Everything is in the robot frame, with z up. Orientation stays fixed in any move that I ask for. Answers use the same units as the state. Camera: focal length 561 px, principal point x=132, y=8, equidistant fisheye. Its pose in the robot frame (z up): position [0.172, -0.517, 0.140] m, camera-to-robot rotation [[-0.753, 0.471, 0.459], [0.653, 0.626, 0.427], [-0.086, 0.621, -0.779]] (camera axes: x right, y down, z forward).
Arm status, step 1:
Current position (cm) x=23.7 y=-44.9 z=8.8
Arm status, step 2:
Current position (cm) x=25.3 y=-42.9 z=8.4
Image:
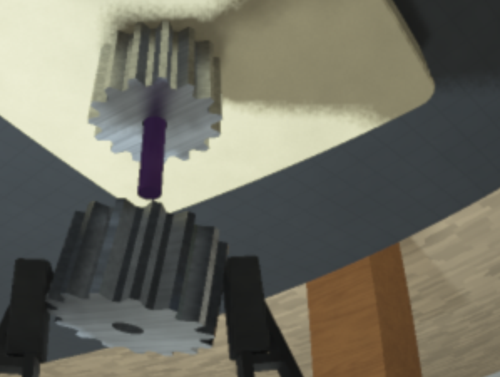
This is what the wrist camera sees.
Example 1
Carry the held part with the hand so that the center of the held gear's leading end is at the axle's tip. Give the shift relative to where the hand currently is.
x=0.1 y=0.0 z=-1.4
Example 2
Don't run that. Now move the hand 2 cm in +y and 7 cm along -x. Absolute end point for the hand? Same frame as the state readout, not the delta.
x=18.3 y=-40.9 z=8.4
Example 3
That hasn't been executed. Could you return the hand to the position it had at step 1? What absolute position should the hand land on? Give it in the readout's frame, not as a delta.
x=23.7 y=-44.9 z=8.8
